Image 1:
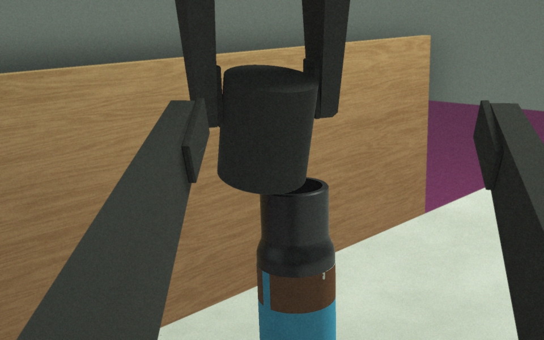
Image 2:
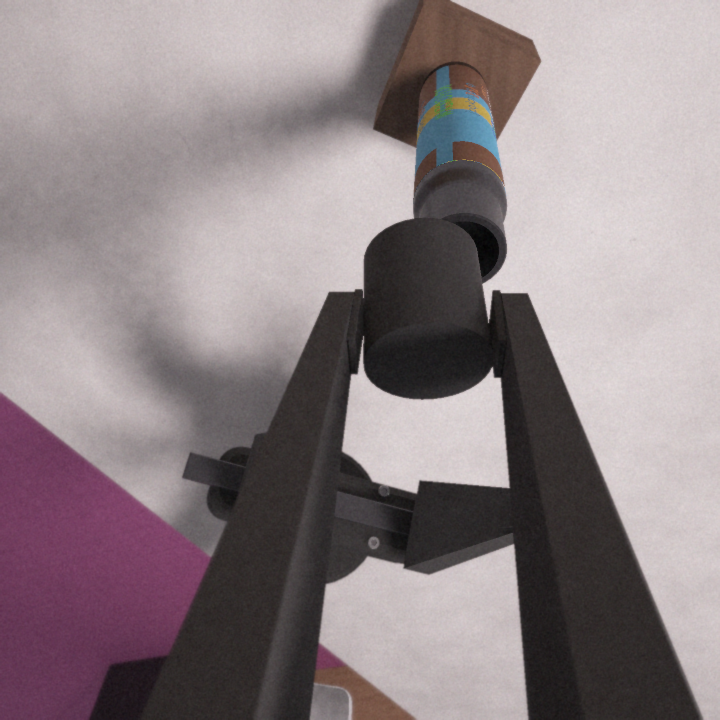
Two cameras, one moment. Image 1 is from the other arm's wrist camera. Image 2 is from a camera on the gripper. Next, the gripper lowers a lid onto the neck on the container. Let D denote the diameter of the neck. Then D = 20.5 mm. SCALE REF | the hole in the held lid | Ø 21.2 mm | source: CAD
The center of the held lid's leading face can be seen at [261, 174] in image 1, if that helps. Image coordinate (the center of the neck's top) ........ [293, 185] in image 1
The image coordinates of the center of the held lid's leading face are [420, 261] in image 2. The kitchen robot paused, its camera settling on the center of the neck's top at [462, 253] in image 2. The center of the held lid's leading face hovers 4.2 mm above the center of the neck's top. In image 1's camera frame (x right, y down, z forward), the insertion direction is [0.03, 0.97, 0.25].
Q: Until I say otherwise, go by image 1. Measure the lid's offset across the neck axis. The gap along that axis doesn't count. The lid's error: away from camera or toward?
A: Toward the camera.
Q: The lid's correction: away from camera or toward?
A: Away from the camera.
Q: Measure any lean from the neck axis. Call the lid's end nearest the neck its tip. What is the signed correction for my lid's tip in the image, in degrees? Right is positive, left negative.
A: 8°
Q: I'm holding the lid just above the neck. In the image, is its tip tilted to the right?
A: No
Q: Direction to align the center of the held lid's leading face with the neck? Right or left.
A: right
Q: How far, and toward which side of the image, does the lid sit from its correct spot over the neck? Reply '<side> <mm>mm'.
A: left 9.4mm
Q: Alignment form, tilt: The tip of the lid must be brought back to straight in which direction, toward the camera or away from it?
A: The tip must be brought back 10° toward the camera.
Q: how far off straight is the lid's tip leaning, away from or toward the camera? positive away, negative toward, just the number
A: +10°
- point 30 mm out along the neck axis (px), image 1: [291, 84]
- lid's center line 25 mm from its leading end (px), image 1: [269, 92]
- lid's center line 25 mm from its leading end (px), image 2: [426, 348]
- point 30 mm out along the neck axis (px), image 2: [466, 336]
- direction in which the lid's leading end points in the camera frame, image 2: [0.00, -0.80, 0.60]
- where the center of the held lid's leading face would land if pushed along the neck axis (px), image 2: [420, 251]
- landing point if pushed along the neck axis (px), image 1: [262, 188]
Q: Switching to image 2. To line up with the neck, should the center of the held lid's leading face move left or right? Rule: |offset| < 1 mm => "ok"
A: right
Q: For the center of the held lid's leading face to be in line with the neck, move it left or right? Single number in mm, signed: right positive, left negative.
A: +9.6
